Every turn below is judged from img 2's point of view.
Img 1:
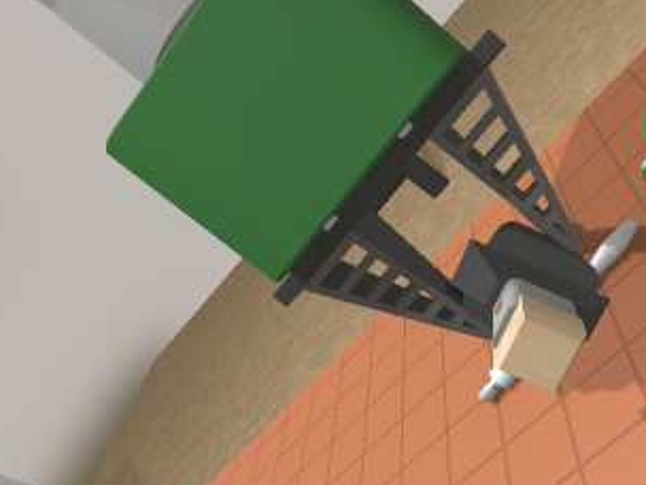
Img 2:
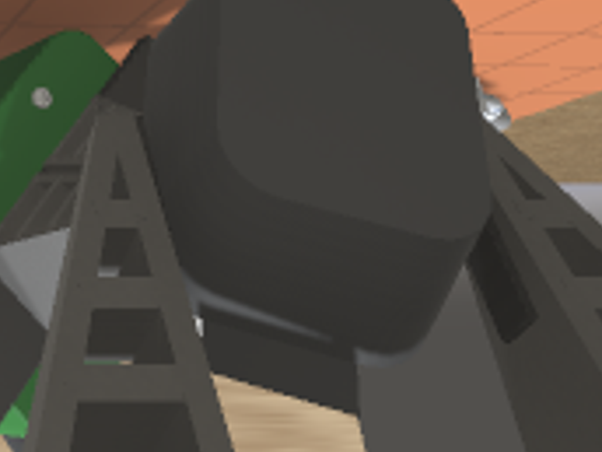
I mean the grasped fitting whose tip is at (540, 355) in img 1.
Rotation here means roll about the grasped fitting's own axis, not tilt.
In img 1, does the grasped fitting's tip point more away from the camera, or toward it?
Toward
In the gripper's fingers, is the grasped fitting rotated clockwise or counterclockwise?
Clockwise
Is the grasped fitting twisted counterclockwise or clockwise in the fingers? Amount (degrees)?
16 degrees clockwise
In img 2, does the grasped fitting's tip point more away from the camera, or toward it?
Away
